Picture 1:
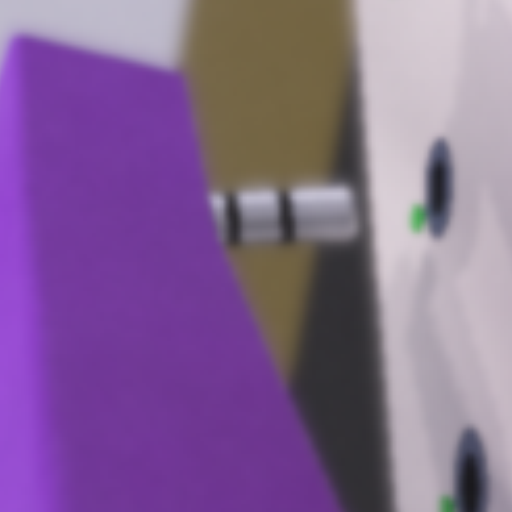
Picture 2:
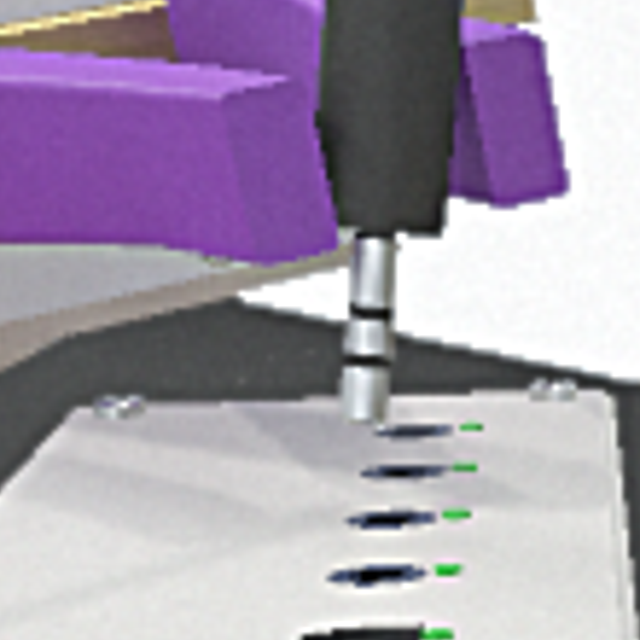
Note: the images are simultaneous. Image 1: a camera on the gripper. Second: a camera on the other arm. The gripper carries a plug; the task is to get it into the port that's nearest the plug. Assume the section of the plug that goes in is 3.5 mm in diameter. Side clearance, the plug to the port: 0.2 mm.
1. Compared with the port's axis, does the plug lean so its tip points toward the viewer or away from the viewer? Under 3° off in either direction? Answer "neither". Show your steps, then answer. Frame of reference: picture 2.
If it were straight, the plug would be seen about 81° from end-on
It's seen about 85° from end-on
Its back end leans 85 - 81 = 4° away from the viewer, so its tip points toward the viewer
Answer: toward
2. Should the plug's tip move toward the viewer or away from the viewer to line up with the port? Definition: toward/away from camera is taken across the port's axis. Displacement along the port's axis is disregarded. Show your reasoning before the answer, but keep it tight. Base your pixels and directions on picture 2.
Picture 2: tip at (362, 424), port at (392, 519)
Picture 1: tip at (354, 213), port at (438, 187)
Let g be the gap along the axis, d the offset away from picture 2's camera, and s the offset to the right in picture 2
s ≈ -1.5 mm
In picture 2 it looks 7.1 mm out along the axis: 0.98 g + 0.19 d = 7.1
In picture 1 it looks 2.2 mm across the axis (down is positive): 0.85 d + 0.53 s = 2.2
Solving: g = 6.6 mm, d = 3.5 mm
Answer: toward
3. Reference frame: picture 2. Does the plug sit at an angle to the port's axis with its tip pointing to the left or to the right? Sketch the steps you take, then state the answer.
Tip at (362, 424)
20 mm back along its center line: (383, 148)
If it were straight, that would be at (337, 146)
The difference has a component of 45.3 px to the right
At about 14.13 px/mm, that's 45.3 / 14.13 = 3.2 mm
Its back end leans asin(3.2 / 20) = 9° that way, so its tip points to the left
Answer: left
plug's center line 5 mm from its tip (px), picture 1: (279, 217)
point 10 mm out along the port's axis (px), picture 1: (295, 172)
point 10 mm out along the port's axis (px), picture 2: (380, 383)
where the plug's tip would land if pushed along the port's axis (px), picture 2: (370, 511)
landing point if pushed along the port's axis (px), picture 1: (451, 223)
